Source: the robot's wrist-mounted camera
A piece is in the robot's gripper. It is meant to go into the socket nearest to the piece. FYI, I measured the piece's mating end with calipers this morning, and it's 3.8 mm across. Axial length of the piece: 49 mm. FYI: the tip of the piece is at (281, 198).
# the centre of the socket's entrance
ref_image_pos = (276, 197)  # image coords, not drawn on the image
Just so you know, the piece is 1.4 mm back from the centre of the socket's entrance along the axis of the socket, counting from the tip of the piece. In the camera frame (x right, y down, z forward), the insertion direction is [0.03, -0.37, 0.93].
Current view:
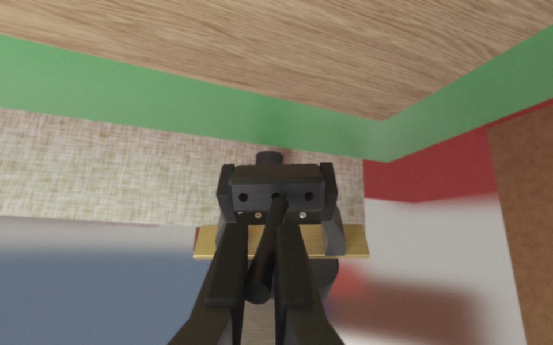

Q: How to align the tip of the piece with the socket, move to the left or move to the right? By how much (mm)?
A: 2.3 mm left
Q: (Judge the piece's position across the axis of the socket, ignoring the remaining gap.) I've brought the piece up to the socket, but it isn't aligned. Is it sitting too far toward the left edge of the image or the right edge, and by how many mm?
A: The right edge, 2.3 mm
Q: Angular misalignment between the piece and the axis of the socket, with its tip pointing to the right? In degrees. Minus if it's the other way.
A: +7
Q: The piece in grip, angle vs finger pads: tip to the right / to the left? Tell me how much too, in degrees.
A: 10° right
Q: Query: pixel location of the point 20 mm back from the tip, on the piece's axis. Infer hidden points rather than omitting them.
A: (274, 224)
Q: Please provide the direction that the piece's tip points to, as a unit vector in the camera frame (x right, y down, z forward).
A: [0.15, -0.36, 0.92]
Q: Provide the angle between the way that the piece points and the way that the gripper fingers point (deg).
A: 11
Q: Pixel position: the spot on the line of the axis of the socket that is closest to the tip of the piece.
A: (276, 198)
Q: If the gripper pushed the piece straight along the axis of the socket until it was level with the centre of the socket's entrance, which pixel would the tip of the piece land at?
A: (281, 197)
